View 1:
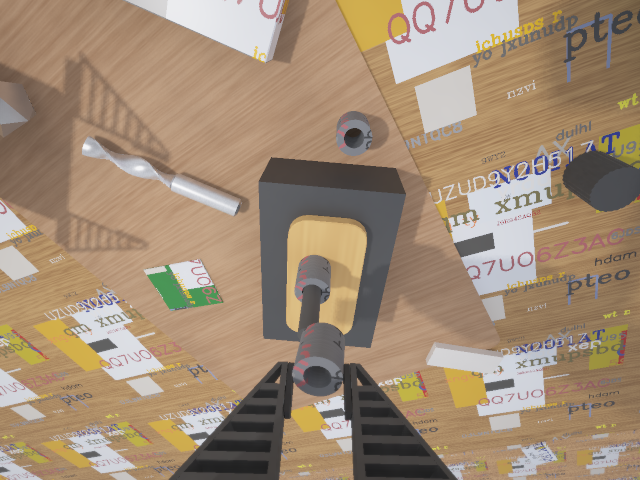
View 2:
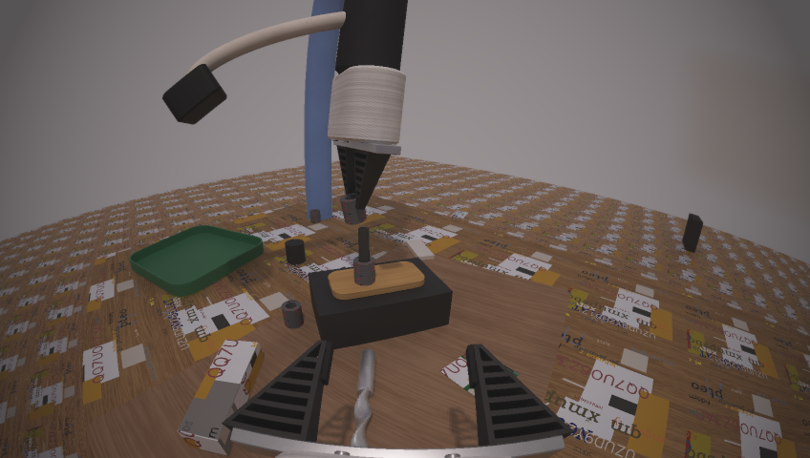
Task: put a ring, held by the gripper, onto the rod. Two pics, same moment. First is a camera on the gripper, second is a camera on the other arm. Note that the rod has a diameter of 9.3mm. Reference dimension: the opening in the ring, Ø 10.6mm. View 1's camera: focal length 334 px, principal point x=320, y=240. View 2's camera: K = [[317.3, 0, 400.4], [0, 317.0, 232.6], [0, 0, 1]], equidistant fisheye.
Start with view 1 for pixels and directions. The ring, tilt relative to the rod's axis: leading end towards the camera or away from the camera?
away
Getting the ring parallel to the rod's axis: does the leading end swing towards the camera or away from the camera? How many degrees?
towards, 11°
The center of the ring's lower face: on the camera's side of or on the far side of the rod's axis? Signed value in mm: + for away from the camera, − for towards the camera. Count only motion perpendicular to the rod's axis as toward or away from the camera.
-4.8
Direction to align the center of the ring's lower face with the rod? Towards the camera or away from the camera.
away
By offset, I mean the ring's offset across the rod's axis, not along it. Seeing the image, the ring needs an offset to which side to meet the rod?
The left
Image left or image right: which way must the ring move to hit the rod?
Image left
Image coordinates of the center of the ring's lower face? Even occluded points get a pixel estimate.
x=323, y=340
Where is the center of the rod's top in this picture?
x=307, y=335
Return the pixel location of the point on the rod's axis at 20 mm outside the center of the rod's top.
x=303, y=374
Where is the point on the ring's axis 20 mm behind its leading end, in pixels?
x=317, y=375
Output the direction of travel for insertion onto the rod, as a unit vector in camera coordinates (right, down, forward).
[0.05, -0.54, 0.84]
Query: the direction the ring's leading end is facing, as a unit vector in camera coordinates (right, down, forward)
[0.11, -0.37, 0.92]
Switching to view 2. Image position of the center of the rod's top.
x=363, y=228
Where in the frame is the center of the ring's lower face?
x=355, y=219
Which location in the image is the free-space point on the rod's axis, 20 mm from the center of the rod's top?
x=363, y=205
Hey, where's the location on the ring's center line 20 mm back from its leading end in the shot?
x=351, y=198
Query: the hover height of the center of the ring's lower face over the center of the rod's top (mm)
6.3 mm
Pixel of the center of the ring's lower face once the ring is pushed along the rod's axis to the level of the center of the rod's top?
x=356, y=226
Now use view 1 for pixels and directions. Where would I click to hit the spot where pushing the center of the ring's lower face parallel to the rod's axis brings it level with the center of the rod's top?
x=323, y=329
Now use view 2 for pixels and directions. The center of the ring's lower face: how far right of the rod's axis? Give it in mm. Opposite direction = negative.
-6.4
